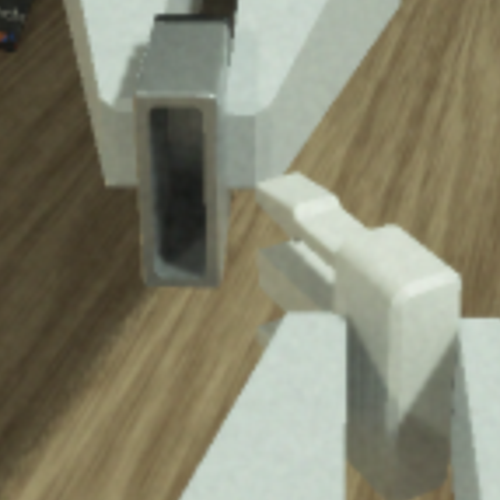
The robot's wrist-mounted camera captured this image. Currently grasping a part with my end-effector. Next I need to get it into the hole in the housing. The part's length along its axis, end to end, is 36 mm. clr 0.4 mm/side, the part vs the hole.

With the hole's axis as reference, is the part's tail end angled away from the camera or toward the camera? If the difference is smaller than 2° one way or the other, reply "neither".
toward
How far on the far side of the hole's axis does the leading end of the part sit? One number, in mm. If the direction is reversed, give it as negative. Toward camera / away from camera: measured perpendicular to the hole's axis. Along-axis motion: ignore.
+0.5
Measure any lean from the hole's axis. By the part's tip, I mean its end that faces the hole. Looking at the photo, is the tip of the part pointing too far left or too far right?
It's pointing too far left.
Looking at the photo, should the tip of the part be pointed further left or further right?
It should be pointed further right.
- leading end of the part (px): (277, 259)
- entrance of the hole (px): (178, 195)
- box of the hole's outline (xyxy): [147, 105, 207, 279]
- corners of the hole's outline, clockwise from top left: (147, 105), (203, 107), (207, 279), (155, 277)
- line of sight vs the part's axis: 43°
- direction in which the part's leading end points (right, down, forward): [-0.51, -0.41, 0.76]
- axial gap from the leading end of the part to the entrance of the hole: 11.8 mm
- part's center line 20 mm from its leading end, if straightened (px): (270, 350)
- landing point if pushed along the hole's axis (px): (281, 212)
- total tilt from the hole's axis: 33°
